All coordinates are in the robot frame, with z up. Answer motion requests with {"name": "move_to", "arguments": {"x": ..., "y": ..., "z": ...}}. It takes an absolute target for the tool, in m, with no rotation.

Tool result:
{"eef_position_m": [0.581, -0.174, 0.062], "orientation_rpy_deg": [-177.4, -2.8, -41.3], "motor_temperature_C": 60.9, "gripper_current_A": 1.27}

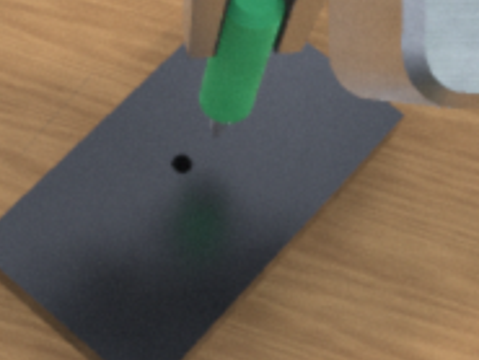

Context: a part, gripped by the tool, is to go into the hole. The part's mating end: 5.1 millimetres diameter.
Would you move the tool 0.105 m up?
{"name": "move_to", "arguments": {"x": 0.581, "y": -0.174, "z": 0.167}}

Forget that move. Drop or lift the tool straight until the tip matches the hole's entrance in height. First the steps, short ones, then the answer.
Now at [0.581, -0.174, 0.062]
Move by [0.000, 0.000, -0.009]
x: 0.581 + 0.000 = 0.581
y: -0.174 + 0.000 = -0.174
z: 0.062 - 0.009 = 0.053
Answer: {"name": "move_to", "arguments": {"x": 0.581, "y": -0.174, "z": 0.053}}
